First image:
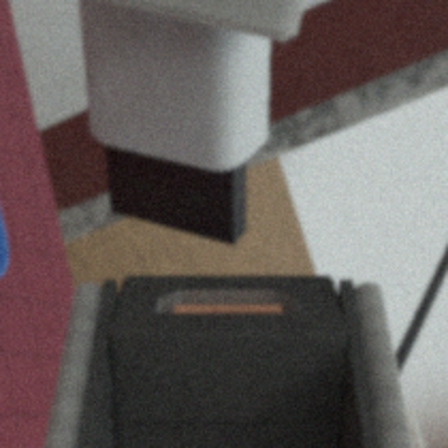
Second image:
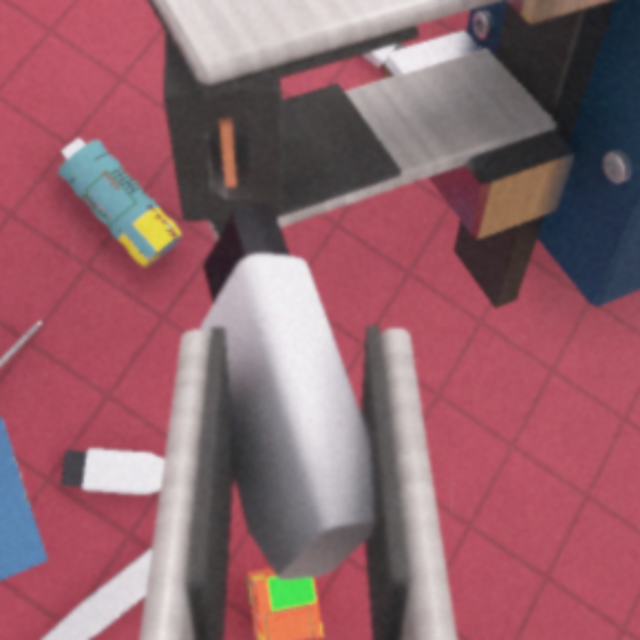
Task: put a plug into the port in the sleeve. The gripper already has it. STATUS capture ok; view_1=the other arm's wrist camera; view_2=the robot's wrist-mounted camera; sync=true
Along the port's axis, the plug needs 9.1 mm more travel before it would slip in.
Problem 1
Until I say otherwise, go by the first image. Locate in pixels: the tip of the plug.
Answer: (181, 219)

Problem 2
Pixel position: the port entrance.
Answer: (228, 301)

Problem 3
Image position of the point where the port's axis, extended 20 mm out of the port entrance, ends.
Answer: (228, 113)

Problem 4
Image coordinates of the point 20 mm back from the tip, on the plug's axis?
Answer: (174, 27)

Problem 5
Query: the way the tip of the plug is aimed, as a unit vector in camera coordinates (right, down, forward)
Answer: [0.00, 0.86, 0.51]

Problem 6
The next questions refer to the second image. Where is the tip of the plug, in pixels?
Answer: (233, 240)

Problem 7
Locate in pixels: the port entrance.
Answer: (228, 161)

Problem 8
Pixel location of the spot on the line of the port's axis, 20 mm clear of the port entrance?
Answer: (234, 289)

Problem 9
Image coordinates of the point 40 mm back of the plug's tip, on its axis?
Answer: (327, 552)

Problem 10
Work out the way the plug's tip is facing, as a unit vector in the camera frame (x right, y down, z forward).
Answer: [-0.28, -0.74, 0.61]

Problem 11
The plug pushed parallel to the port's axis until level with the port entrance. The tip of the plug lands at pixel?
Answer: (230, 186)

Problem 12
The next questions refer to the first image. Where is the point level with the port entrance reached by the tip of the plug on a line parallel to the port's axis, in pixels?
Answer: (182, 300)

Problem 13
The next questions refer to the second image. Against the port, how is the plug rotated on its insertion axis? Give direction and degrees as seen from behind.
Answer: Clockwise 27°

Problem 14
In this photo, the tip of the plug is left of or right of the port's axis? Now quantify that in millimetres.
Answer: right, 0.1 mm

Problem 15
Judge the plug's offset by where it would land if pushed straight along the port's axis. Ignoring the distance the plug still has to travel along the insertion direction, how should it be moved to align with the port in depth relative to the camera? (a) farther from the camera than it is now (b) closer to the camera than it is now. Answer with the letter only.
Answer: b

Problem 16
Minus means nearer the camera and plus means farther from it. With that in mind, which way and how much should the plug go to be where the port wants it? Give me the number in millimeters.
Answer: -4.7 mm
